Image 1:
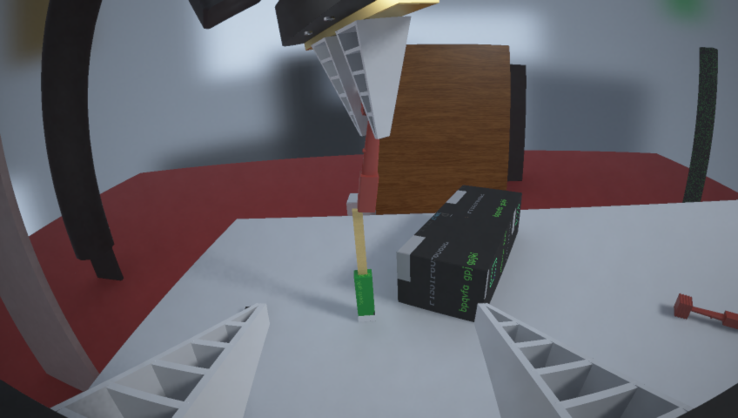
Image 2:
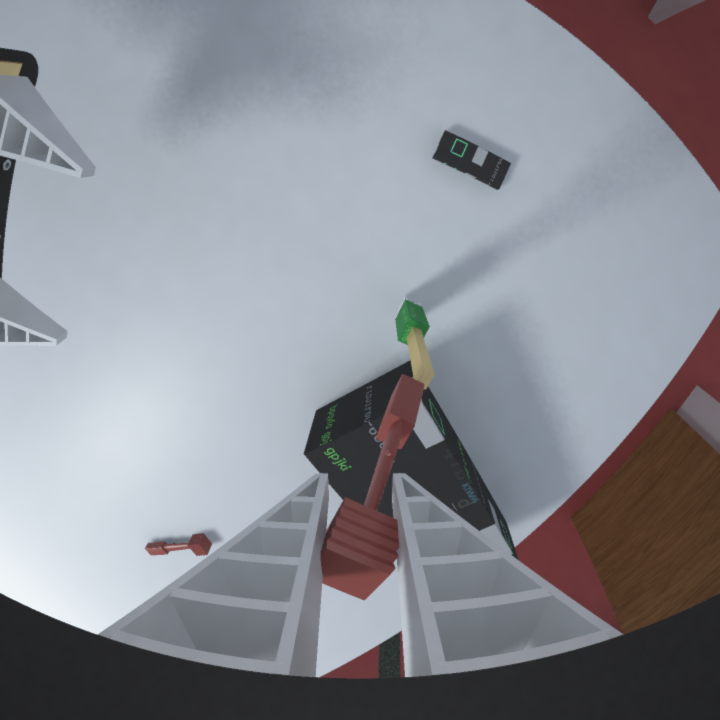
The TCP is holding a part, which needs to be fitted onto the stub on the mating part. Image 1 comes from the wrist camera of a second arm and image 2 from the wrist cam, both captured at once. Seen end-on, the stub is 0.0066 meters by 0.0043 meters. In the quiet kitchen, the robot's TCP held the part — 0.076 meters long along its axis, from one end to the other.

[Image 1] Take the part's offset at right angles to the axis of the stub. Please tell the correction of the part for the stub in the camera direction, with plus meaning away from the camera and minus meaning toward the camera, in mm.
+4 mm
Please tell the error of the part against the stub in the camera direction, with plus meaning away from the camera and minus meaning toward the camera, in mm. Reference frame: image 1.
-4 mm
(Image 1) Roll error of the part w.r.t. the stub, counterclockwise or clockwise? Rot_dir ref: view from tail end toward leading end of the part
Counterclockwise
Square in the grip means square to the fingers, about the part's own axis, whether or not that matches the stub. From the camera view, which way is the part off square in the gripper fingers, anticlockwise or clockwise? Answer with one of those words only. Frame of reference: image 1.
clockwise
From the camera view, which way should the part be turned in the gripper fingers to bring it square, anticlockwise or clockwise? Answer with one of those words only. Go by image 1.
anticlockwise
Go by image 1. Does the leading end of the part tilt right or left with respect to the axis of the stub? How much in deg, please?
Left, 8.1°
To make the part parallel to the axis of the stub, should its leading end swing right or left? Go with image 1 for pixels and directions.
Right
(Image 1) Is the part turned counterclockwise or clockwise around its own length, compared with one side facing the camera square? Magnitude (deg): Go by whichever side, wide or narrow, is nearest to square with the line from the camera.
Hard to tell from this view: somewhere between 0.0° and 28.0° counterclockwise. I'd look again from closer, or from another side.
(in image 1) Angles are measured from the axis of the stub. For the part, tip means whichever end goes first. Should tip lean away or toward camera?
toward
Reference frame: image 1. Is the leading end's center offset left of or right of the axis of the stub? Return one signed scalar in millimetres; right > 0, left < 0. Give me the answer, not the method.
6
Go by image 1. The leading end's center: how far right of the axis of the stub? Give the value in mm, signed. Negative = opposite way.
6
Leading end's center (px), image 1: (365, 209)
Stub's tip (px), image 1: (357, 209)
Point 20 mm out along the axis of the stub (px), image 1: (354, 179)
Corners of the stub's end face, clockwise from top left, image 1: (352, 208), (362, 207), (362, 210), (352, 211)
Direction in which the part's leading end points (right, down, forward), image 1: [-0.09, 0.85, 0.51]
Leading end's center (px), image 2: (407, 390)
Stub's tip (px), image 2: (424, 379)
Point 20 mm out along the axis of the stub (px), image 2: (431, 408)
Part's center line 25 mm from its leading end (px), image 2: (394, 432)
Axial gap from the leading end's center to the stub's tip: 1 mm
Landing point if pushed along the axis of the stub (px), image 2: (407, 388)
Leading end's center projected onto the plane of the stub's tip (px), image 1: (366, 211)
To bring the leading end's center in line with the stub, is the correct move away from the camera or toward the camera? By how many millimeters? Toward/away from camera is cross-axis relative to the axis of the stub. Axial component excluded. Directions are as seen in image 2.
Toward, 2 mm
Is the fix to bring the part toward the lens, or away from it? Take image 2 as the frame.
Toward the lens, 2 mm.
